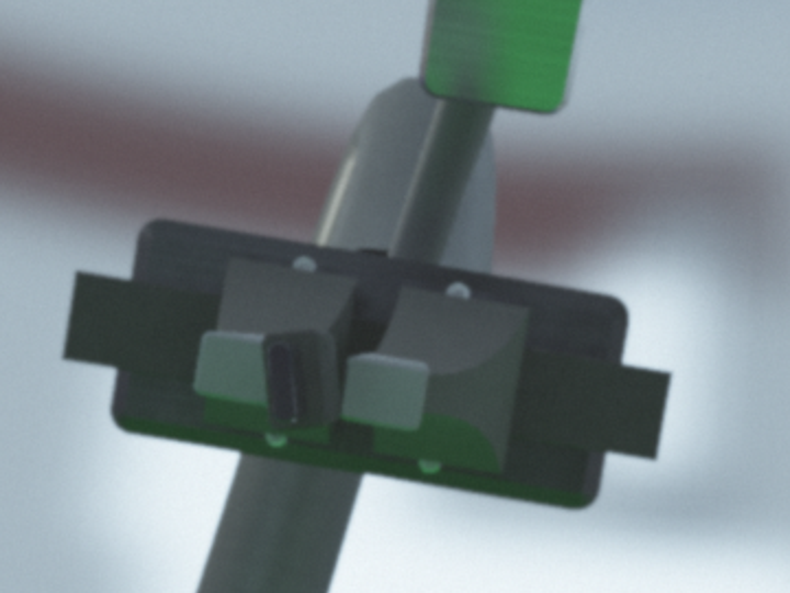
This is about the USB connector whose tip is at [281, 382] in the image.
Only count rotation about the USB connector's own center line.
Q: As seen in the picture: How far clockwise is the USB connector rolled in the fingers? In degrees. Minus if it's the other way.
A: -15
